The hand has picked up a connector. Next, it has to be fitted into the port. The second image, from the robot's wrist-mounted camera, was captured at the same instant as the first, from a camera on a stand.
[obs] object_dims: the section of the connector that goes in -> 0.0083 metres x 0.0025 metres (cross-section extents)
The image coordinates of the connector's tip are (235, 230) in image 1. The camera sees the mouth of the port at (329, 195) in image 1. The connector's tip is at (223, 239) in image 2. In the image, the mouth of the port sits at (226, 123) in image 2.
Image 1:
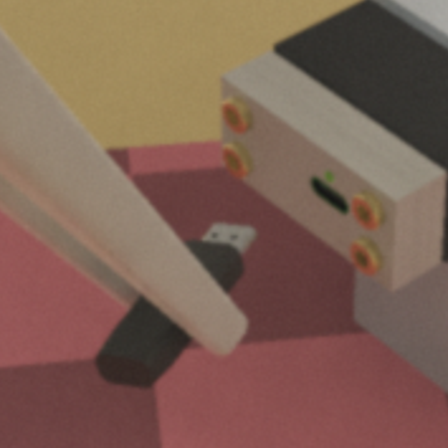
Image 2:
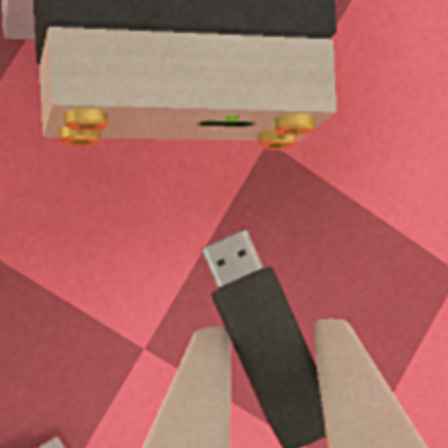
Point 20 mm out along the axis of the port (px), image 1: (238, 247)
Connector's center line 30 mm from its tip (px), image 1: (143, 346)
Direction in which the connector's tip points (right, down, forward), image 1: [0.41, -0.53, 0.74]
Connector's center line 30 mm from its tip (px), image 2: (297, 407)
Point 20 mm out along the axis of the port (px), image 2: (231, 246)
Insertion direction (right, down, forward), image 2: [-0.05, -1.00, -0.03]
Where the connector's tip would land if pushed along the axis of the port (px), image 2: (217, 120)
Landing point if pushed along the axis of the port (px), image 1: (322, 181)

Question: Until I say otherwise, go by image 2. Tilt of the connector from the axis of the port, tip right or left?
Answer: Left

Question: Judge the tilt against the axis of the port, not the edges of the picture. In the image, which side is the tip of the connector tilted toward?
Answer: Left

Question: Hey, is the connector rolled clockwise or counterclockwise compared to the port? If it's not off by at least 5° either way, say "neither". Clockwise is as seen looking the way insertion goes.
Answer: Counterclockwise

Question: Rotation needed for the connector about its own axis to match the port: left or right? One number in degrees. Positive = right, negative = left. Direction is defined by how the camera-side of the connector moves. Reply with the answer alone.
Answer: +15.6

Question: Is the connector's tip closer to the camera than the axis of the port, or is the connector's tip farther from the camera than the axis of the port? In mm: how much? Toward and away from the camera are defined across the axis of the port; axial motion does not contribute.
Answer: Closer, 2.2 mm

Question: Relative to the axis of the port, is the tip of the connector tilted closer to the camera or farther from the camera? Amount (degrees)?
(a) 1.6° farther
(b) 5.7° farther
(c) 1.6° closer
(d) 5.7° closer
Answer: d

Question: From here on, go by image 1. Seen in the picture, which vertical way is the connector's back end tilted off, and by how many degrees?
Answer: Down, 16.6°

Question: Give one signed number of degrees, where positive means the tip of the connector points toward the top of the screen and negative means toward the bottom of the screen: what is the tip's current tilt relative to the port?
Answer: 16.6

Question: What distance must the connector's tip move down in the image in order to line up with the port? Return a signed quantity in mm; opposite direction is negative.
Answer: +2.6
